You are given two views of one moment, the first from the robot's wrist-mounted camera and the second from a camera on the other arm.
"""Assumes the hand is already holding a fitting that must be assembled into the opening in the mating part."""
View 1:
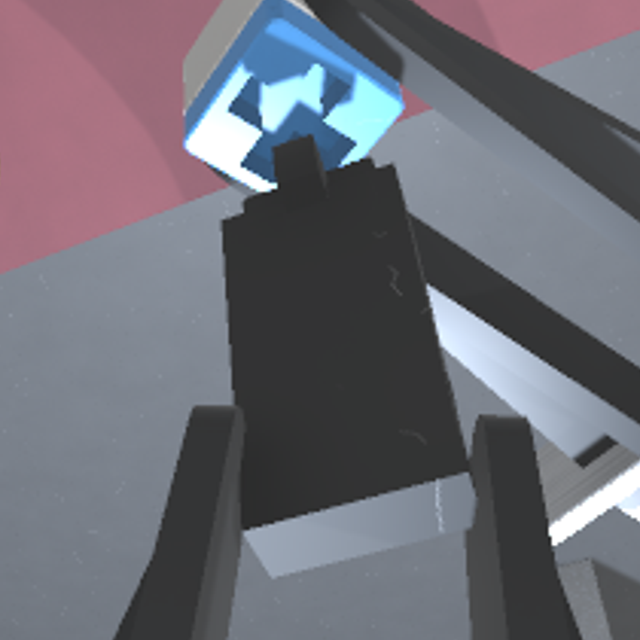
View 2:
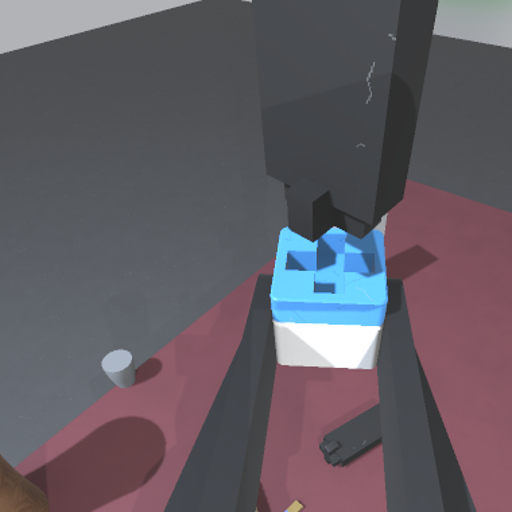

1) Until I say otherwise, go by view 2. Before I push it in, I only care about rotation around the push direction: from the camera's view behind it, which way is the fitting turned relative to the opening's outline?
Clockwise

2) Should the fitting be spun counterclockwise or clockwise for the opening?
Counterclockwise

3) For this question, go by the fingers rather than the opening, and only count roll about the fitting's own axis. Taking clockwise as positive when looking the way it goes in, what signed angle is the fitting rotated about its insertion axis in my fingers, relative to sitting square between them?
-17°

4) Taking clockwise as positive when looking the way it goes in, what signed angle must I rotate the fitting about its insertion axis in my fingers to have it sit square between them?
17°

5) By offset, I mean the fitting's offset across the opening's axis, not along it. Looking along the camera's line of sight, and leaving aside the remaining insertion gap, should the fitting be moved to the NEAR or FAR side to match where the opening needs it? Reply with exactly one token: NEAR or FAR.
FAR
